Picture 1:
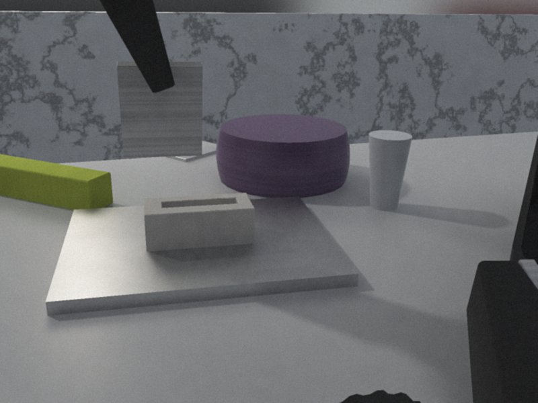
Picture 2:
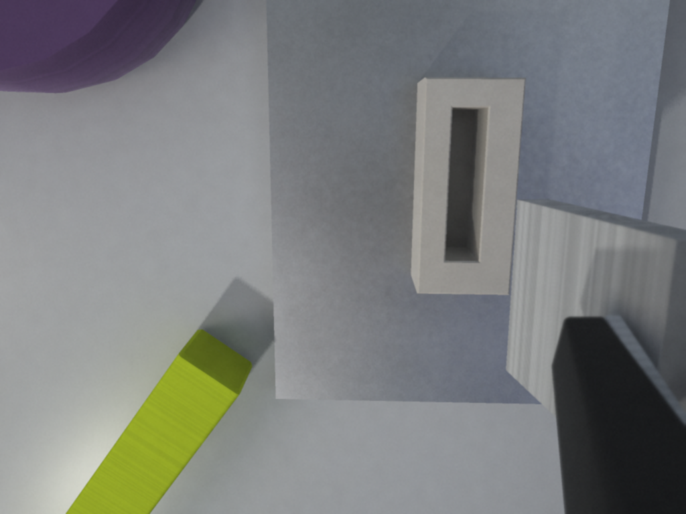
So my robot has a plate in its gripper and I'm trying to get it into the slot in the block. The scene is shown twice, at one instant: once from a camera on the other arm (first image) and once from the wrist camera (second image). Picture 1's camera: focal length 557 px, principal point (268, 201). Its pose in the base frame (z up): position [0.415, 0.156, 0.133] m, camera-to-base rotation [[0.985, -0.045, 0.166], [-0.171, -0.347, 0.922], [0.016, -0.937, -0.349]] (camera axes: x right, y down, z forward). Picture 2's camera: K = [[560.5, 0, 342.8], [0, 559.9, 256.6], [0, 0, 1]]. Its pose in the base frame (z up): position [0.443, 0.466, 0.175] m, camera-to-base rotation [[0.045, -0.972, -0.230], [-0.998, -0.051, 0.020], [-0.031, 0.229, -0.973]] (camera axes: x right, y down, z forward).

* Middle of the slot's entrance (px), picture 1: (200, 202)
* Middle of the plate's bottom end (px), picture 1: (162, 153)
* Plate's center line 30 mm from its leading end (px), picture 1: (161, 96)
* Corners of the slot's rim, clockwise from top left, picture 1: (161, 201), (235, 197), (238, 203), (162, 207)
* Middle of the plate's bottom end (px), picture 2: (526, 286)
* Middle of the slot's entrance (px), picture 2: (466, 186)
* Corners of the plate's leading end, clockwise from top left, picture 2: (516, 199), (547, 198), (534, 367), (505, 369)
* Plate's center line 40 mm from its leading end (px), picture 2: (652, 358)
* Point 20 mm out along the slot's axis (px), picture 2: (482, 196)
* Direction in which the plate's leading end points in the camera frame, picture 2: [-0.15, -0.21, 0.97]
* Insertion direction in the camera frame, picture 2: [0.03, -0.23, 0.97]
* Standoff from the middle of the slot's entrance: 30.1 mm
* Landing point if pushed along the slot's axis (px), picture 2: (494, 255)
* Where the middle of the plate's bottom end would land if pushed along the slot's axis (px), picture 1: (165, 210)
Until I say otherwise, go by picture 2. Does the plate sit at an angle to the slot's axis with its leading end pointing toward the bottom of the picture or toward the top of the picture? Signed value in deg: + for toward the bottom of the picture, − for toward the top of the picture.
0.8
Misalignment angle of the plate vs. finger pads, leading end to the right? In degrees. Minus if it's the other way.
-8.7
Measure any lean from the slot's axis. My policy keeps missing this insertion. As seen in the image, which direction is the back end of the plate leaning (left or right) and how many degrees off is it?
Right, 10.5 degrees
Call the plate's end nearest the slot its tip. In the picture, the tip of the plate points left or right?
left
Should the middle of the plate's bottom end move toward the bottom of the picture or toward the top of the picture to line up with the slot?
Up
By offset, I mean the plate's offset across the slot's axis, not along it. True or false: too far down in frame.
True
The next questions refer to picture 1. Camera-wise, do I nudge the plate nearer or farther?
farther
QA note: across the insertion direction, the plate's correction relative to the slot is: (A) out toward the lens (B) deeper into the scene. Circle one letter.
B
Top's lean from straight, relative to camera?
10.4° toward the camera.
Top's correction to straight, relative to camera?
10.4° away from the camera.
